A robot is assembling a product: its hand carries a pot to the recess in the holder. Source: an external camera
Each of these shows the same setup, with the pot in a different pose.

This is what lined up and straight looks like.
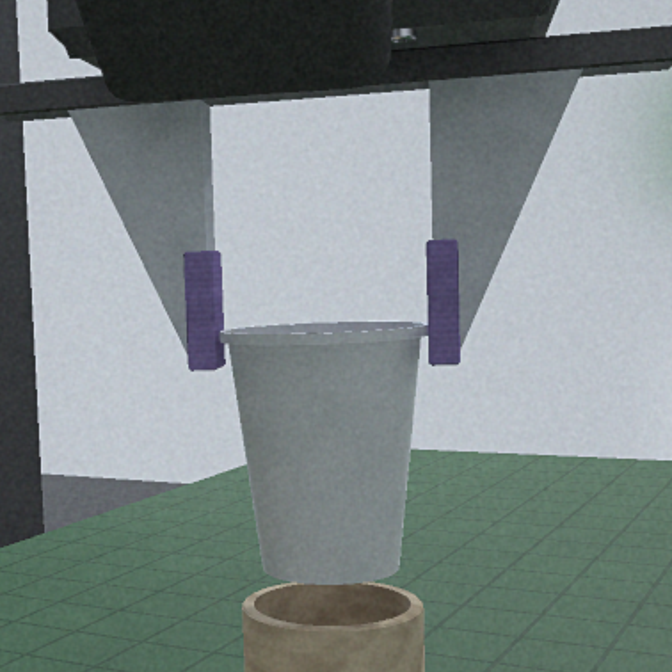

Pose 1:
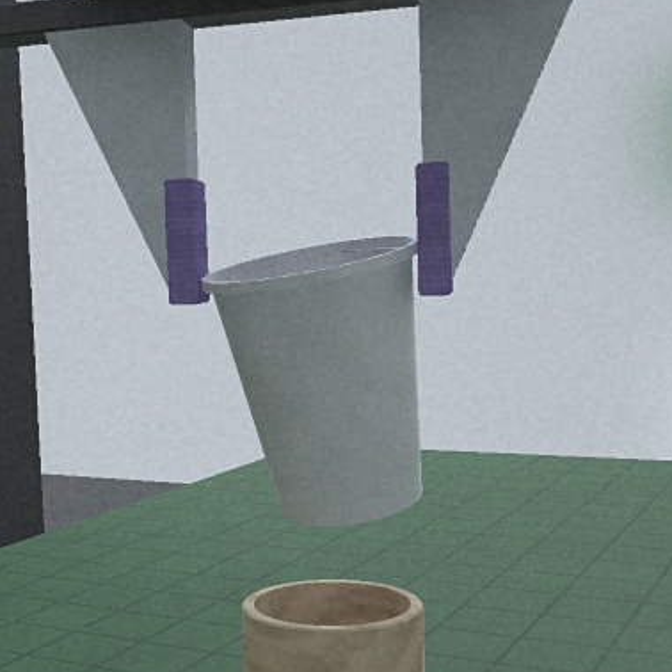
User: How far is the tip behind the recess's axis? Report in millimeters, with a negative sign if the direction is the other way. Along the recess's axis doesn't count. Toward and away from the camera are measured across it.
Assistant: -5.4
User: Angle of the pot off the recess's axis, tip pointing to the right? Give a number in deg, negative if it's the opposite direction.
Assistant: 8.1
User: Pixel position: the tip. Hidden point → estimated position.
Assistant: [351, 501]
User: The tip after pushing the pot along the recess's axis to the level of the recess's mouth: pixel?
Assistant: [354, 610]
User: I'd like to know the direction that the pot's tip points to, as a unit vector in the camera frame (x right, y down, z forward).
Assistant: [0.20, 0.96, 0.19]
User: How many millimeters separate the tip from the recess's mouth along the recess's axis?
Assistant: 21.3 mm

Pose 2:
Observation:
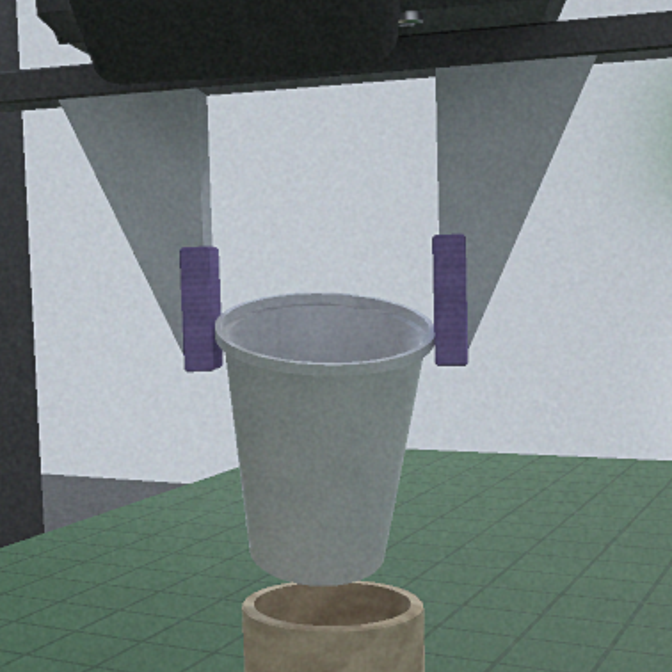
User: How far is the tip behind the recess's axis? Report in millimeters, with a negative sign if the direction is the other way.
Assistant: 1.5
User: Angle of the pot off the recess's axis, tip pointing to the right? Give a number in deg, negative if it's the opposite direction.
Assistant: -3.3
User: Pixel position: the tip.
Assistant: [316, 550]
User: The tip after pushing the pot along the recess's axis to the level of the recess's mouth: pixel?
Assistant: [318, 600]
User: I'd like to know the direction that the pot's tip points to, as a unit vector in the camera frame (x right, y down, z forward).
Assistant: [0.02, 0.93, 0.37]
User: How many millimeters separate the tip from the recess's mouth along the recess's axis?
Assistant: 10.1 mm

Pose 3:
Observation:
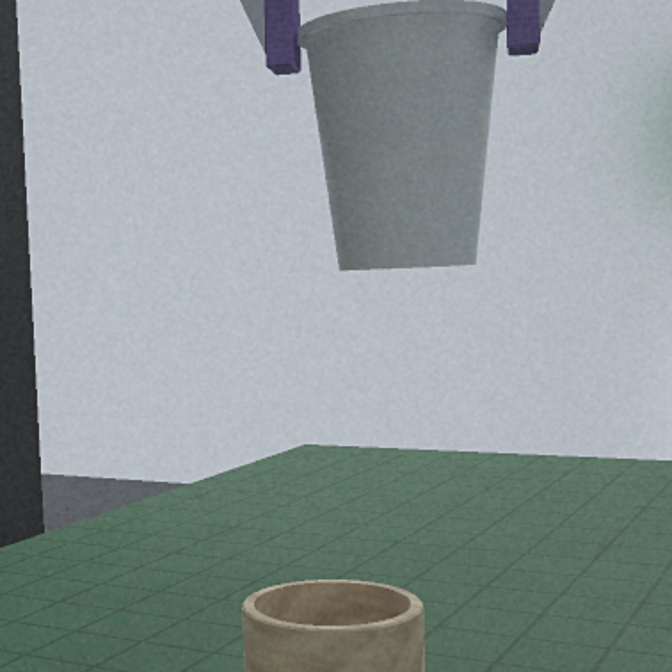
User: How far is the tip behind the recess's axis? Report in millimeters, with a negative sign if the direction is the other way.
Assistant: 9.4
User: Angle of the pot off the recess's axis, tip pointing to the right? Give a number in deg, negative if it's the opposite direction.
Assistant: 0.1
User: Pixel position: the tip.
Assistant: [406, 267]
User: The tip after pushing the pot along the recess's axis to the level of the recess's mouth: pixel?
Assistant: [414, 590]
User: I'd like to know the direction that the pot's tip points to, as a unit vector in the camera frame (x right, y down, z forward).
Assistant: [0.04, 1.00, 0.08]
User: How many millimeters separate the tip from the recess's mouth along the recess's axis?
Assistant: 64.9 mm

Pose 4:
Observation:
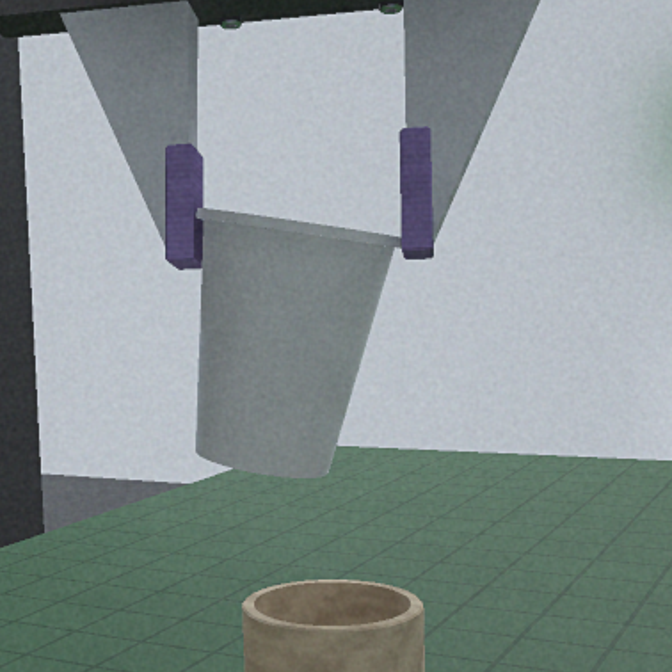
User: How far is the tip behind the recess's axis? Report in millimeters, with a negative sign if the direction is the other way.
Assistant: 1.6
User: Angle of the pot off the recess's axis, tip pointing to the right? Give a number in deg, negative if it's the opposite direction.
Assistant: -11.1
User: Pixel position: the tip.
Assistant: [261, 460]
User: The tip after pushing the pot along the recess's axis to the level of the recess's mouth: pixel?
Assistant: [266, 601]
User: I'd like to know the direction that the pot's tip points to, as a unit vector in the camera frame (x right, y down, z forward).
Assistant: [-0.15, 0.98, 0.13]
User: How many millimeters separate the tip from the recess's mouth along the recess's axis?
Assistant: 28.3 mm

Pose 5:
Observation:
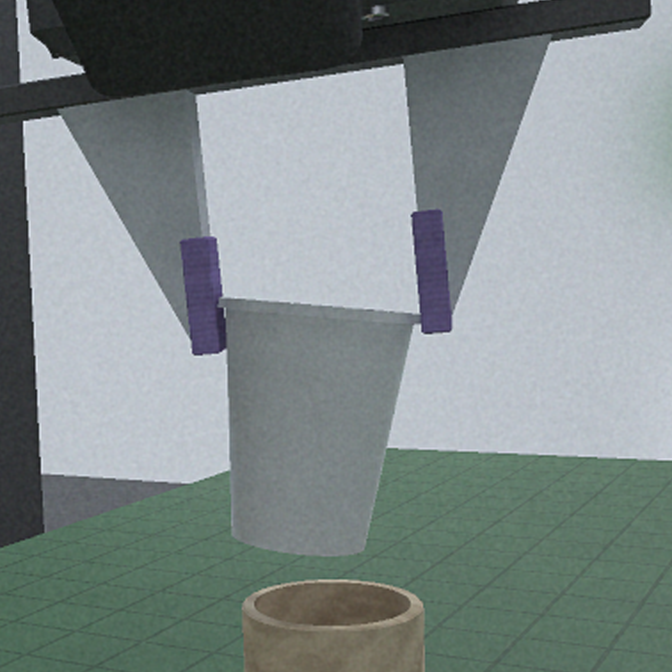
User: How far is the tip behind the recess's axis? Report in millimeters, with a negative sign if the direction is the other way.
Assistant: 4.1
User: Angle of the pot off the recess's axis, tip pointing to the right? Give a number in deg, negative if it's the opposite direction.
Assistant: -7.1
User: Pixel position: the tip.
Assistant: [297, 540]
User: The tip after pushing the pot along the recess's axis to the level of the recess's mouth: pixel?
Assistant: [299, 597]
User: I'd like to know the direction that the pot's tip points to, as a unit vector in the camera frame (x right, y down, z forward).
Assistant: [-0.08, 0.99, 0.08]
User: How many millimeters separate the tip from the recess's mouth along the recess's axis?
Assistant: 11.6 mm

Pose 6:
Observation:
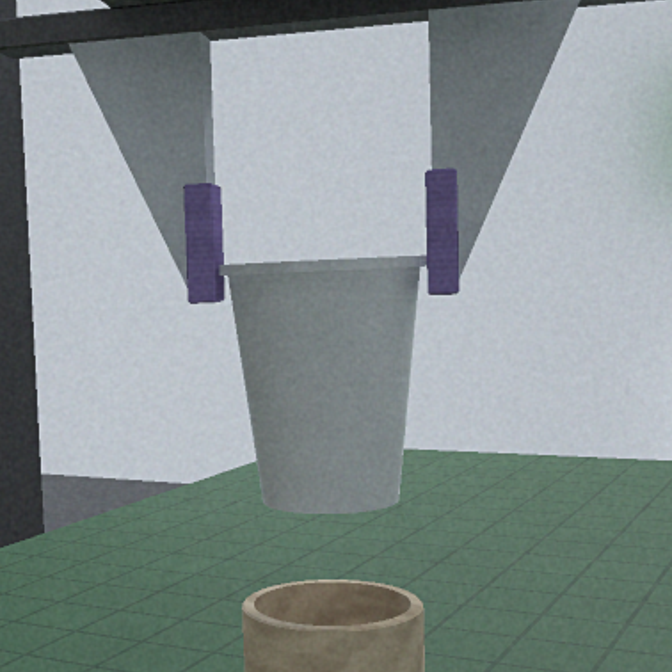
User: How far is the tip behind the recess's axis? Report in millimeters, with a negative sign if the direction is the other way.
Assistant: 2.0
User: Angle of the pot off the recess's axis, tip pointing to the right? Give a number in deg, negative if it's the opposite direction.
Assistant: 0.1
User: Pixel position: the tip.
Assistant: [330, 500]
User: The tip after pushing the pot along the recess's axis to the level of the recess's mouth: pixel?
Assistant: [333, 599]
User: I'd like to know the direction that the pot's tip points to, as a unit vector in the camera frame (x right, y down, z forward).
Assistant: [0.05, 1.00, 0.09]
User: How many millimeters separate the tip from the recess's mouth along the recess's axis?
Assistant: 20.0 mm

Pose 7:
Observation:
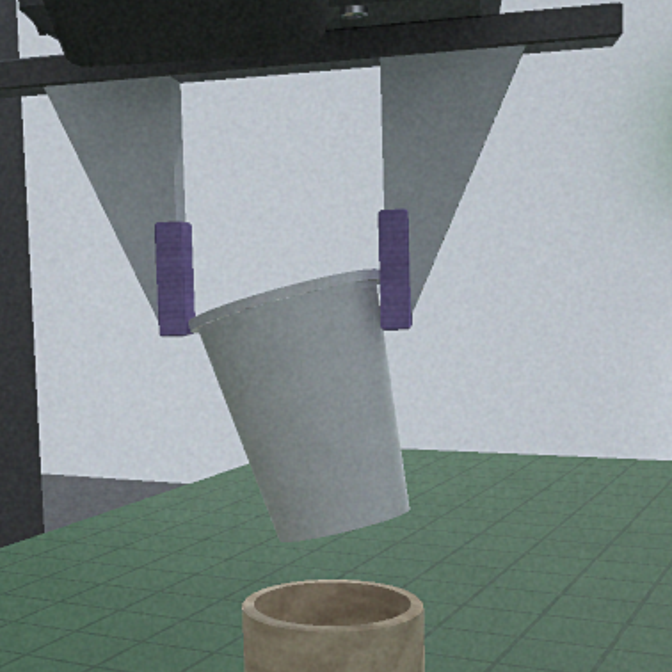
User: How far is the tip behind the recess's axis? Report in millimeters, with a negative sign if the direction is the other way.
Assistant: 4.5
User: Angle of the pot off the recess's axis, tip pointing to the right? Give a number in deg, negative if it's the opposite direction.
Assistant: 13.0
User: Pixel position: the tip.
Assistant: [344, 524]
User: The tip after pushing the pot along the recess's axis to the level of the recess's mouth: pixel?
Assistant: [346, 596]
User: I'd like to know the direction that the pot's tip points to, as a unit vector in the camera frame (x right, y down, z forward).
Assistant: [0.25, 0.97, -0.06]
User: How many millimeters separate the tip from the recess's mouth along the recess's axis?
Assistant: 14.5 mm
